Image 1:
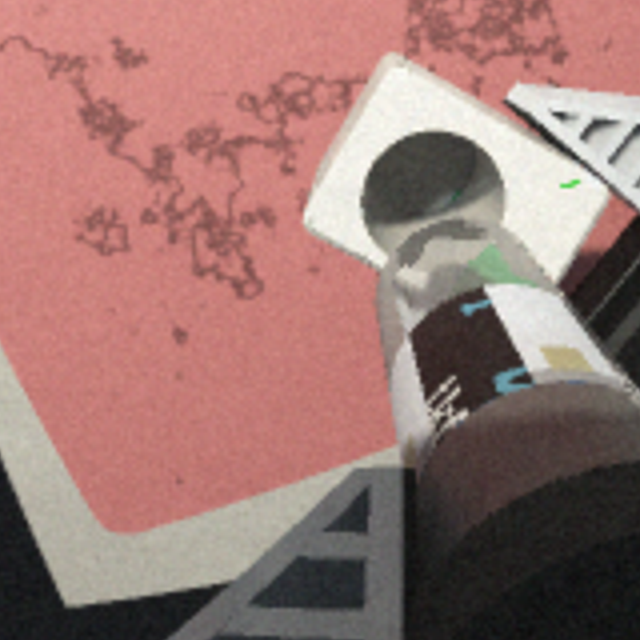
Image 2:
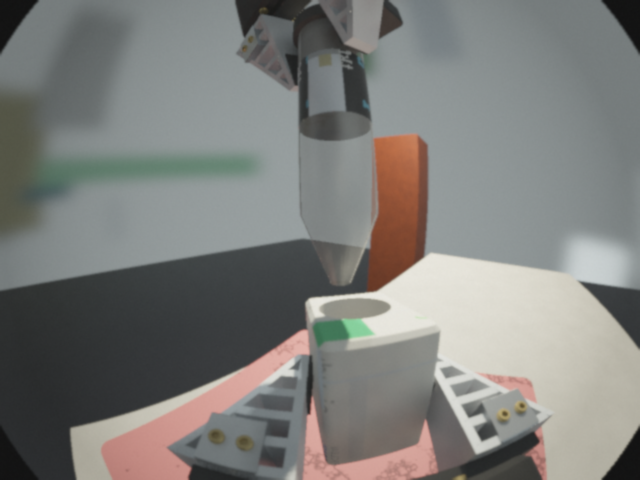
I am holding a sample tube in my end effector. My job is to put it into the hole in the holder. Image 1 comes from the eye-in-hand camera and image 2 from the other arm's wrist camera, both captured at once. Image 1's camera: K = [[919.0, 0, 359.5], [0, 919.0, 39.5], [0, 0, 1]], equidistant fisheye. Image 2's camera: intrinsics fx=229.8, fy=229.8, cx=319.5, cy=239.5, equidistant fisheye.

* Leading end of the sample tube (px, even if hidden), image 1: (440, 254)
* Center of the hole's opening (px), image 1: (433, 202)
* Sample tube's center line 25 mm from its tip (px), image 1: (459, 297)
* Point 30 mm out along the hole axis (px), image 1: (445, 239)
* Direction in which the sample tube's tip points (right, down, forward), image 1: [-0.04, -0.07, 1.00]
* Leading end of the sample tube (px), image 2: (340, 283)
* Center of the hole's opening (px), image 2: (354, 306)
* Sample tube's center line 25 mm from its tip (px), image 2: (339, 216)
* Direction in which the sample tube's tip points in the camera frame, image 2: [0.03, 1.00, 0.06]
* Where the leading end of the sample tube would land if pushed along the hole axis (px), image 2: (341, 311)
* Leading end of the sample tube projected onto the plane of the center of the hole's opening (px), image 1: (436, 239)

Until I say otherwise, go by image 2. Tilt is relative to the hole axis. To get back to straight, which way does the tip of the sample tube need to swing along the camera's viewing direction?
Toward the camera

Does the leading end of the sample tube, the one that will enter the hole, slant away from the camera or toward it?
away

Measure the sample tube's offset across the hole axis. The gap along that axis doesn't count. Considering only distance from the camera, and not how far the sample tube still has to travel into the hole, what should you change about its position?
Move it farther from the camera

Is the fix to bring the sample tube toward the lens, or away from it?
Away from the lens, 6.0 mm.

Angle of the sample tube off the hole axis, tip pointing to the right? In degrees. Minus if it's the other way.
-1

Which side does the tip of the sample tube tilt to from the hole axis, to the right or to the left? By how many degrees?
1° left

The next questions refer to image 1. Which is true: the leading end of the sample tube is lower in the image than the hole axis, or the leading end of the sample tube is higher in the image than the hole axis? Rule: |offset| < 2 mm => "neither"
Lower
